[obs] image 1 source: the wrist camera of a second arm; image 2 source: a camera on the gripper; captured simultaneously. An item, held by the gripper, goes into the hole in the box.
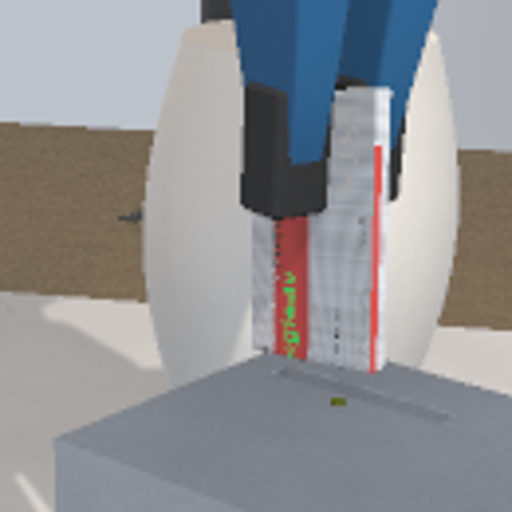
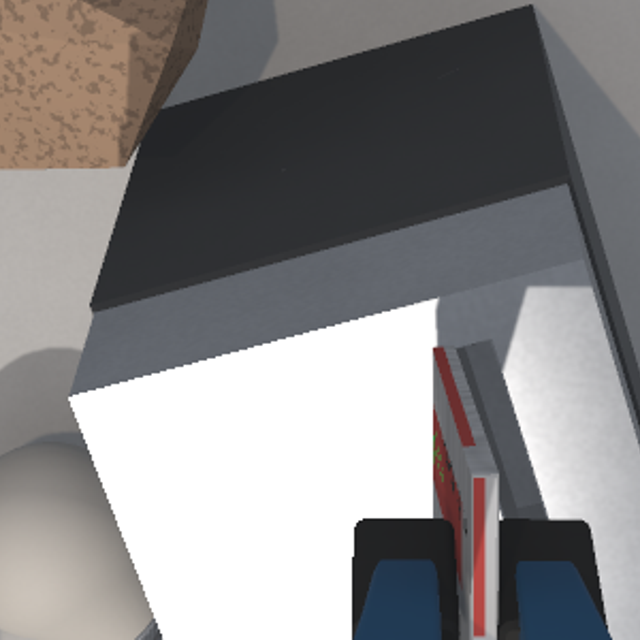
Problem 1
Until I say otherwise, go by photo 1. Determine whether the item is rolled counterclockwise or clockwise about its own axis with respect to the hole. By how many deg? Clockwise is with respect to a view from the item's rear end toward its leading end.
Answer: Clockwise, 17°
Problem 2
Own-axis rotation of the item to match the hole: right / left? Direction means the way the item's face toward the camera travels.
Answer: Right
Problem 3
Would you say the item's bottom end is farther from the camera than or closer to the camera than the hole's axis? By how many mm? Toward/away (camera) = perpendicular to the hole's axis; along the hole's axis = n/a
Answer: Closer, 2.4 mm
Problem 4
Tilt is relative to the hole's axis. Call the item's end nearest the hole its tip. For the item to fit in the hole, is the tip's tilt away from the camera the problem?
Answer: No
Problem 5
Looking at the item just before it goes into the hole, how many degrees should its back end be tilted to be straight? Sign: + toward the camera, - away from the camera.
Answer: +11°
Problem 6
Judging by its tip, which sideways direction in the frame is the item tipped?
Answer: Right
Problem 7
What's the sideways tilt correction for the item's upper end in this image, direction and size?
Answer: Right, 3°
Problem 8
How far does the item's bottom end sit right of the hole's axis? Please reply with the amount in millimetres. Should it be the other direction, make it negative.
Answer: -6.1
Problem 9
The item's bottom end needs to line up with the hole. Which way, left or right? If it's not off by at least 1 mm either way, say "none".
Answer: Right
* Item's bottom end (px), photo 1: (314, 360)
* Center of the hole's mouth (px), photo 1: (360, 392)
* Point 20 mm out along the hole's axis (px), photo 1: (374, 237)
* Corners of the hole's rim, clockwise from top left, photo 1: (272, 372), (289, 365), (455, 414), (438, 423)
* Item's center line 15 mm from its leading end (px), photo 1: (316, 237)
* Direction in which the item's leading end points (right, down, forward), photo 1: [0.03, 0.94, 0.33]
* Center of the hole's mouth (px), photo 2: (508, 464)
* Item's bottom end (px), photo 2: (443, 472)
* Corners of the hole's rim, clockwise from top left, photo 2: (450, 351), (490, 341), (563, 572), (525, 581)
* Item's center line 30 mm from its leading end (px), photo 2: (481, 616)
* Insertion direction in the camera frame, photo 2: [0.02, -0.32, 0.95]
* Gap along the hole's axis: 4.9 mm
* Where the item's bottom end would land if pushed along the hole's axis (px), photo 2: (441, 445)
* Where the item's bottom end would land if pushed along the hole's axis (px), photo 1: (312, 397)
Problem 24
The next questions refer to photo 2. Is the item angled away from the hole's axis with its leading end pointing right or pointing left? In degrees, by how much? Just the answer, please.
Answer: Left, 5°
